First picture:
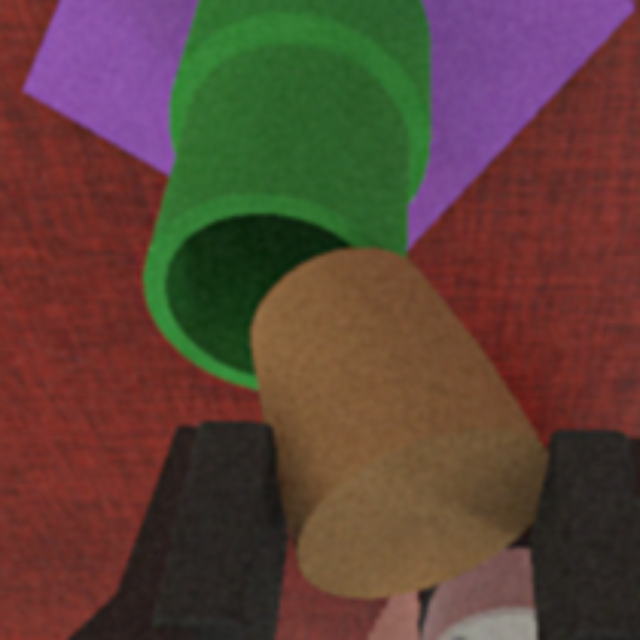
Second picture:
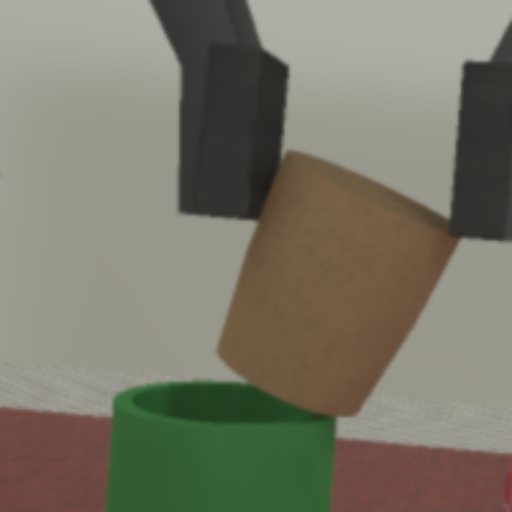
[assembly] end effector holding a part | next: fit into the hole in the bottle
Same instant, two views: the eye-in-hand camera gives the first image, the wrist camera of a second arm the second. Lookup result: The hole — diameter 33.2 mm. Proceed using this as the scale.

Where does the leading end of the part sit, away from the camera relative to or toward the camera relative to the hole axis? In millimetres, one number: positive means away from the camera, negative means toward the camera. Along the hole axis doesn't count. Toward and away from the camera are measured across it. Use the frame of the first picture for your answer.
-2.7
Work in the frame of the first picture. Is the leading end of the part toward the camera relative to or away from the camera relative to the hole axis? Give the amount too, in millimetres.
toward, 2.7 mm
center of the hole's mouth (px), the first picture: (276, 305)
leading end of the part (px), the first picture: (342, 325)
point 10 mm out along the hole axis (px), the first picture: (268, 352)
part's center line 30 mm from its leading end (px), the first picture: (411, 481)
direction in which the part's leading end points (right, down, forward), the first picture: [-0.33, -0.79, 0.52]
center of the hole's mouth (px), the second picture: (227, 402)
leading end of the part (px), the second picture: (288, 379)
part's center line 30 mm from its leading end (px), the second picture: (359, 226)
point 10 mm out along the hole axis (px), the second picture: (231, 346)
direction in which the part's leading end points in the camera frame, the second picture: [-0.42, 0.90, 0.06]
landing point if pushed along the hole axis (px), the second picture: (286, 407)
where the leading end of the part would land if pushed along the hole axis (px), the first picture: (344, 301)
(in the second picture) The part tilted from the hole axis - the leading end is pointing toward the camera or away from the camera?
away
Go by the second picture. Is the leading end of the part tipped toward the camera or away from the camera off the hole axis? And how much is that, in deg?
away, 5.4 degrees
